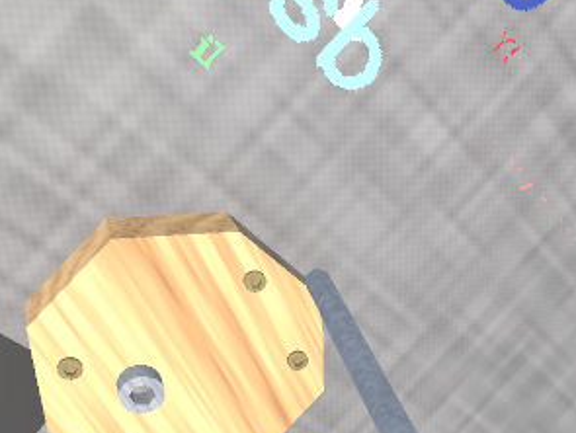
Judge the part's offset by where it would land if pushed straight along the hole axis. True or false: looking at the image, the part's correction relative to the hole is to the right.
False
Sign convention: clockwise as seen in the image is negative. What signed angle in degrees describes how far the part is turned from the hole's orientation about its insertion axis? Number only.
-12
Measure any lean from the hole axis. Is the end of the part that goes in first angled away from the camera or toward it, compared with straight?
toward
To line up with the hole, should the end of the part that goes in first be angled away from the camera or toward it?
away
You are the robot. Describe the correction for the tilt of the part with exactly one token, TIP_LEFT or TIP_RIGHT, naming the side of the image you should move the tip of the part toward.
TIP_LEFT
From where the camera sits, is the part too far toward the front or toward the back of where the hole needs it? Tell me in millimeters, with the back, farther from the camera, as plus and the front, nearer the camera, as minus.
-23.8 mm
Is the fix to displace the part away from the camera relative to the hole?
Yes
